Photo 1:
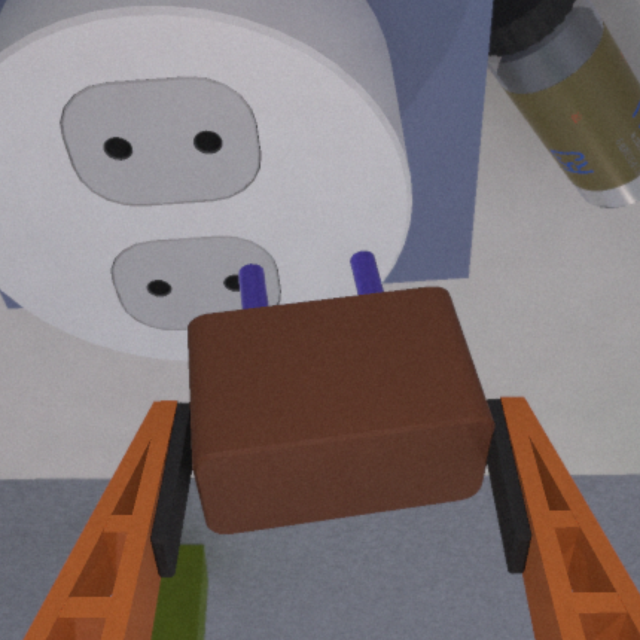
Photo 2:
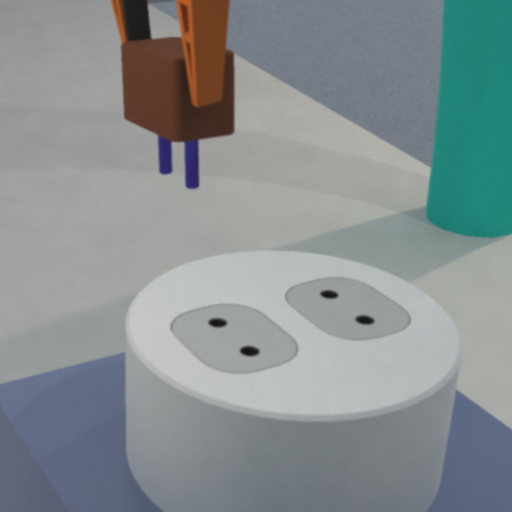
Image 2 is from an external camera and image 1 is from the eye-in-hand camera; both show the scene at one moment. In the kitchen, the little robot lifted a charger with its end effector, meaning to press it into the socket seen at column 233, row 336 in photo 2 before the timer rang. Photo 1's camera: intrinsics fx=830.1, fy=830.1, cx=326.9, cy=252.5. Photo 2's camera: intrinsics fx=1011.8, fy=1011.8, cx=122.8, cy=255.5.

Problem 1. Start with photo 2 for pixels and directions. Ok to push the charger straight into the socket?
Not yet. Swing the charger's back end 3 degrees right and 6 degrees towards the camera, pivoting on its tip. Twist it 2 degrees counterclockwise, as seen from its back end. Move the charger 19 mm right and 24 mm towards the camera. Then push it straight in.
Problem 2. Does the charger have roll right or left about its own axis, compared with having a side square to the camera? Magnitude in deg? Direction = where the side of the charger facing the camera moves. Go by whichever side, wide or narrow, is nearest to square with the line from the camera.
26 degrees right
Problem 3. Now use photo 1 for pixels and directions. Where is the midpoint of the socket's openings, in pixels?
(162, 145)
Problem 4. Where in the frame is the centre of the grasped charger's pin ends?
(306, 264)
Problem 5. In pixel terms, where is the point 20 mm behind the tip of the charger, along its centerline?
(323, 356)
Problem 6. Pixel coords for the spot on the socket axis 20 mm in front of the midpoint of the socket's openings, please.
(152, 208)
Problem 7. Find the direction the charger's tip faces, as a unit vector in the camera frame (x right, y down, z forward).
[-0.15, -0.69, 0.71]
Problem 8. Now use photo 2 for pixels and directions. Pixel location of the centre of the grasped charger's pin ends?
(178, 180)
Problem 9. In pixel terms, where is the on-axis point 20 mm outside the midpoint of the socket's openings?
(236, 279)
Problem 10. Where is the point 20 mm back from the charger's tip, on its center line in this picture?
(177, 117)
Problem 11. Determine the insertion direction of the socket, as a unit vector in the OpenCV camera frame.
[0.00, 0.90, 0.44]
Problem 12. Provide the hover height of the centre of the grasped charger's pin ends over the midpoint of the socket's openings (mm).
42
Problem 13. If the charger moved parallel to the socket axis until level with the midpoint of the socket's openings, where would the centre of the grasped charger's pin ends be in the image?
(176, 297)
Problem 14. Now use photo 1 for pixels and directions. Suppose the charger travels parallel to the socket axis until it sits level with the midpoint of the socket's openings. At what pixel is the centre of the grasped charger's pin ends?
(302, 119)
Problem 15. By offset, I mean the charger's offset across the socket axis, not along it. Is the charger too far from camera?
No
